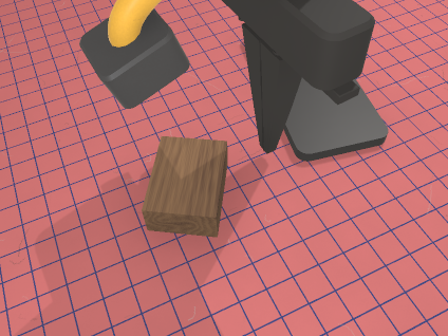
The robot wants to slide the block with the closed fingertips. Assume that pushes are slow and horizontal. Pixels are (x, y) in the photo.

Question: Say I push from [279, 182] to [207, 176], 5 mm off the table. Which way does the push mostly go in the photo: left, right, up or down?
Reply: left

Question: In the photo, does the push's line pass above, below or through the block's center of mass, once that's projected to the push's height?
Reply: Above it

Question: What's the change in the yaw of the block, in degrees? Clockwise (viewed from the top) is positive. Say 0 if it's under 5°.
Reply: -23
